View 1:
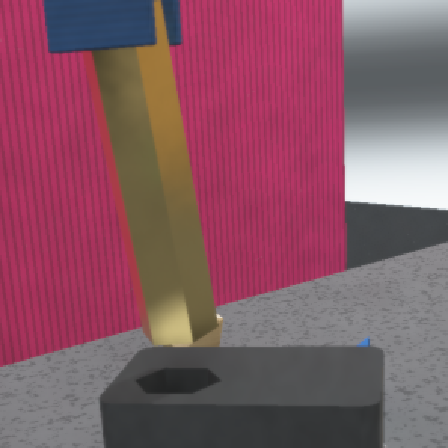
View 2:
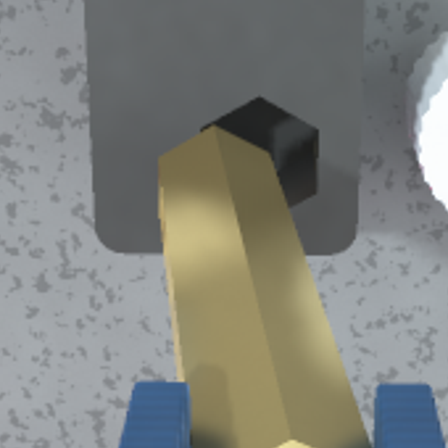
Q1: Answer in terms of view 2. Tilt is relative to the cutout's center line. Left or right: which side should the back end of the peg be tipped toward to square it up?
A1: Left
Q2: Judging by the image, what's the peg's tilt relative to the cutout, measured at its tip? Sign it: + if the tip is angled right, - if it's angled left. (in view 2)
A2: -9°
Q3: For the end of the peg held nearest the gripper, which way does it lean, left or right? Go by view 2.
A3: right
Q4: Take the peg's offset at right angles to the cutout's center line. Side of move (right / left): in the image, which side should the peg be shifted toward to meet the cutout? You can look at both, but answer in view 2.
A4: Right
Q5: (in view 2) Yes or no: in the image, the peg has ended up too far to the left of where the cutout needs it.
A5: Yes
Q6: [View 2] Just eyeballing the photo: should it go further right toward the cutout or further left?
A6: It should go further right.
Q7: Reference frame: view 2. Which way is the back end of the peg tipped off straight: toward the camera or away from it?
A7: The back end is tipped away from the camera.
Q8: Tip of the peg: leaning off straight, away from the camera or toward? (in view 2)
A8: Toward
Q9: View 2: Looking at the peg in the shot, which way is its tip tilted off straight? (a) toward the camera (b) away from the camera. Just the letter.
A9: a
